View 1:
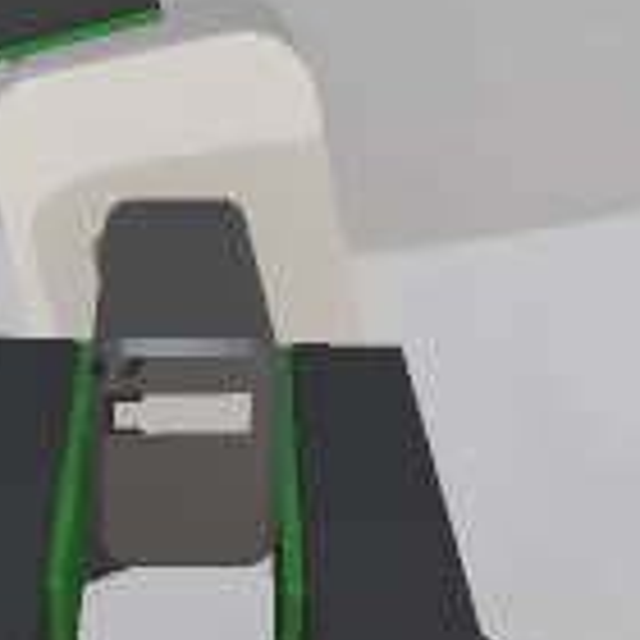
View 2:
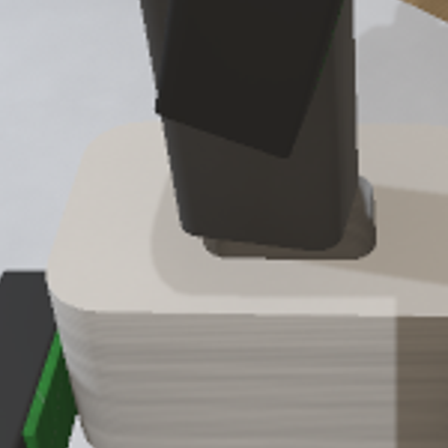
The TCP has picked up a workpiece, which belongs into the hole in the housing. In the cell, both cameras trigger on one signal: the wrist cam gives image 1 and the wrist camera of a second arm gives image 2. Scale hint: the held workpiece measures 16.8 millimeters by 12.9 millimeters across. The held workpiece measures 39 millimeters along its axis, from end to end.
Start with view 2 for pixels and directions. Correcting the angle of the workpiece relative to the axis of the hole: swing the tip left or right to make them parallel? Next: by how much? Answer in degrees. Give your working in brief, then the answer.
Tip at (271, 208)
10 mm back along its center line: (263, 130)
If it were straight, that would be at (269, 130)
The difference has a component of 5.7 px left
At about 10.29 px/mm, that's 5.7 / 10.29 = 0.6 mm
Its back end leans asin(0.6 / 10) = 3° that way, so its tip points right
Answer: 3° left
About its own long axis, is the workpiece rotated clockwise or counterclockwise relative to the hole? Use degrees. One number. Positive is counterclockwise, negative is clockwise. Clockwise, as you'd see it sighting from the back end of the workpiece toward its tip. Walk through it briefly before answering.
Across its tip, its midline runs from (203, 200) to (342, 216)
Matched to the hole, that would run from (200, 210) to (343, 206)
So it's rolled about 12° clockwise
Answer: -12
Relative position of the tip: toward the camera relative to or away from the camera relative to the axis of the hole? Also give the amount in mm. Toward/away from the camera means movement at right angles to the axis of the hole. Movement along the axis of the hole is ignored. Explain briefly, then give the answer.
View 2: tip at (271, 208), hole at (290, 213)
View 1: tip at (175, 284), hole at (179, 301)
Let g be the gap along the axis, d the offset away from view 2's camera, and s the offset to the right in view 2
s ≈ -2.0 mm
In view 2 it looks 0.6 mm out along the axis: 0.75 g + 0.66 d + 0.01 s = 0.6
In view 1 it looks -0.2 mm across the axis (right is positive): 0.98 d + 0.19 s = -0.2
Solving: g = 0.7 mm, d = 0.2 mm
Answer: 0.2 mm away
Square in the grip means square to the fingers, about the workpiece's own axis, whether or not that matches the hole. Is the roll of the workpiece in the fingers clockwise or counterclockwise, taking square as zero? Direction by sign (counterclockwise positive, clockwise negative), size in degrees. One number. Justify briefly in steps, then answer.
Across its tip, its midline runs from (203, 200) to (342, 216)
Square in the fingers, that would run from (203, 200) to (341, 217)
So it's rolled about 1° counterclockwise
Answer: 1
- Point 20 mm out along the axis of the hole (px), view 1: (186, 393)
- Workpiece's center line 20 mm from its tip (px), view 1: (180, 361)
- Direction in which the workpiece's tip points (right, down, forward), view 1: [-0.02, -0.26, 0.96]
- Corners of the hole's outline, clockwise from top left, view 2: (212, 171), (372, 173), (377, 260), (199, 258)
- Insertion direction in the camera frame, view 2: [0.00, 0.78, 0.62]
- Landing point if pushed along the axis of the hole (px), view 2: (271, 212)
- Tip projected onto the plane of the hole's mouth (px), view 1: (175, 282)
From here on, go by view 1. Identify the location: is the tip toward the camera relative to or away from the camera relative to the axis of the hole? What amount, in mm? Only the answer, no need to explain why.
2.0 mm toward
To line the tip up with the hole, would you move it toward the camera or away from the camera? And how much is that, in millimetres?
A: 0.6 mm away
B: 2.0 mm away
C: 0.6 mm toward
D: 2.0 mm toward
B
